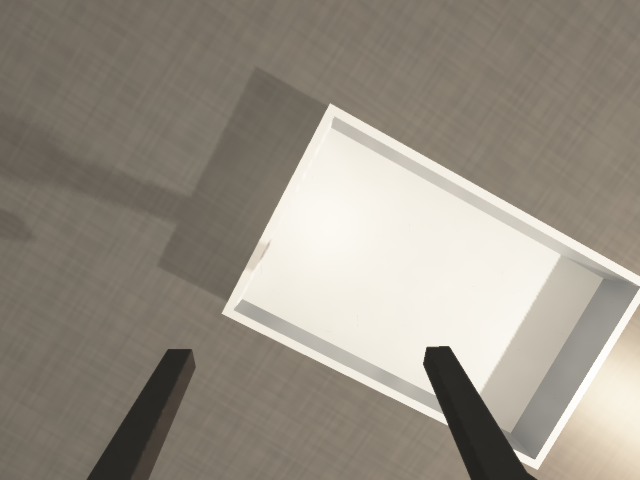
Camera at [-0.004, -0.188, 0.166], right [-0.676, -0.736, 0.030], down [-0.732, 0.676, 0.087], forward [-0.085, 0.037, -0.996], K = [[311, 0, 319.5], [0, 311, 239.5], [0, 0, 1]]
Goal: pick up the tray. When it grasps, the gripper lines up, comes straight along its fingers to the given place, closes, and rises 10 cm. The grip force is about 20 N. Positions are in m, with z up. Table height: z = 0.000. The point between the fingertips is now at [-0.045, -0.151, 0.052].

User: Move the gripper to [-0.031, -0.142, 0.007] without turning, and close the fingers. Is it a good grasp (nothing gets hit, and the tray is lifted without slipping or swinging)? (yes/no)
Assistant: yes

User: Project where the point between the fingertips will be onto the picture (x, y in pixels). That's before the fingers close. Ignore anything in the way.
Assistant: [279, 310]

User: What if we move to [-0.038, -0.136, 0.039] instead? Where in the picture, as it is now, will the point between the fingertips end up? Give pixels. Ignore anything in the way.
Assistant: [275, 355]

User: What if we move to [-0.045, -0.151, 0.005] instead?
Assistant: [310, 316]

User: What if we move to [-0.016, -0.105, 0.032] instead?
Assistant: [190, 358]

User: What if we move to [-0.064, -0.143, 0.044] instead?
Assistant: [328, 394]

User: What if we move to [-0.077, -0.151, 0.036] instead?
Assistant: [360, 392]

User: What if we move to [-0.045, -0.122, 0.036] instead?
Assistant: [261, 384]

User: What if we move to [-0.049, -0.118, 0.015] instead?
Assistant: [268, 371]

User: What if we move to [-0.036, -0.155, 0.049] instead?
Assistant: [303, 332]
